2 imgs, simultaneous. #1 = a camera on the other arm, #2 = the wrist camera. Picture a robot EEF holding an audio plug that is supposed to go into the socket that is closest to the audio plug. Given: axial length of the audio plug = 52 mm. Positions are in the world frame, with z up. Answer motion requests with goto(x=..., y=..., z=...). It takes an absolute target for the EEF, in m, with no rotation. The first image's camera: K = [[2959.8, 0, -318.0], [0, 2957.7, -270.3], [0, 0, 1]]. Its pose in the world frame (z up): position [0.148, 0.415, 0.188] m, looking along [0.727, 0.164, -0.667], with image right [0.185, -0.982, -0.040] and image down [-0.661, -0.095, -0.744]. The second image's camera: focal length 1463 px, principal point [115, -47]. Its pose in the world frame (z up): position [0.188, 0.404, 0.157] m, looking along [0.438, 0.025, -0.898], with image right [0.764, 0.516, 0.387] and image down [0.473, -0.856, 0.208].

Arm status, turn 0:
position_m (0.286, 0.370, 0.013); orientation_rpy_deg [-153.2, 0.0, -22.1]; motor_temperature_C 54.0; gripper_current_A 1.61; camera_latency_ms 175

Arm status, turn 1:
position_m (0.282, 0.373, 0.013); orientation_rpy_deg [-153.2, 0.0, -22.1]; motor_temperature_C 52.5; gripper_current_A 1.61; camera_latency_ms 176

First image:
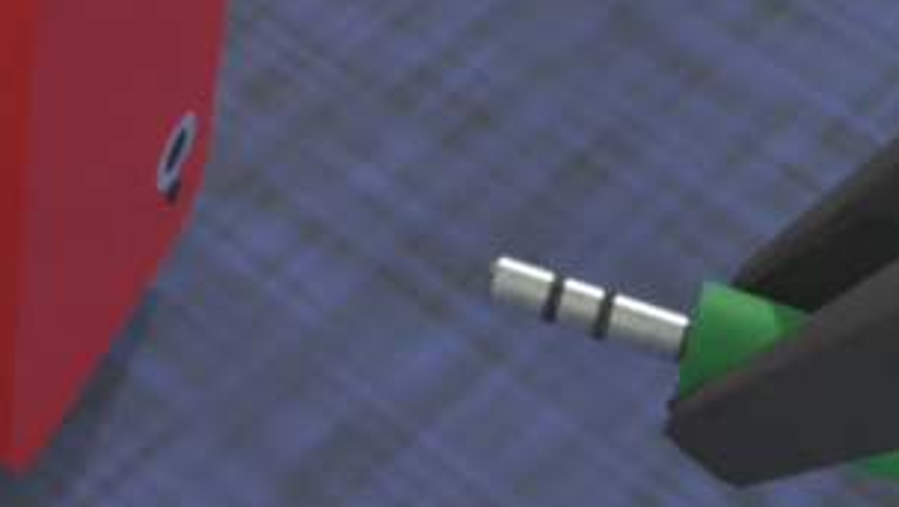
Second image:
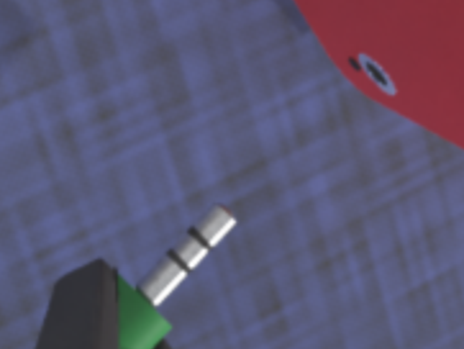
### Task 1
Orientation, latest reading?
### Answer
[-153.2, 0.0, -22.1]
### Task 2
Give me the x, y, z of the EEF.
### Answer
(0.282, 0.373, 0.013)
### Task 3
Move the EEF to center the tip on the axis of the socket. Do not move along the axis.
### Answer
goto(x=0.282, y=0.373, z=0.012)
